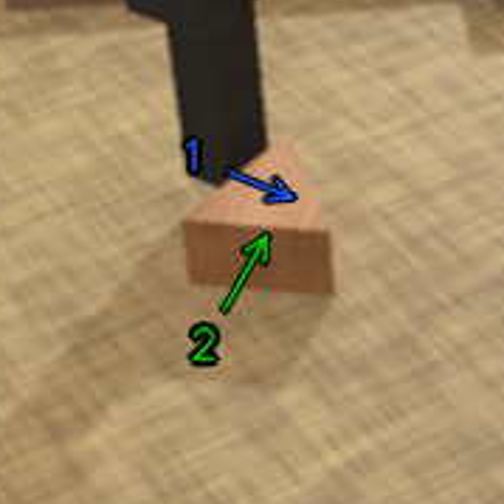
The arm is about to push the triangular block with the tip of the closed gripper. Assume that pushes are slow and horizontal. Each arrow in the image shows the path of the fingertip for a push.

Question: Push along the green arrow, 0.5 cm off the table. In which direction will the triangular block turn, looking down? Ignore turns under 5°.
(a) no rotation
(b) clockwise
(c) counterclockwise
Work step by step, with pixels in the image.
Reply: The push goes from [224, 309] to [265, 237].
In the image, it goes mostly up.
The center of mass is at [270, 225]. Projected to the push's height, it's at [272, 246].
The push's line passes left of the center of mass.
Pushing up, left of the center of mass, turns it clockwise.
Answer: b
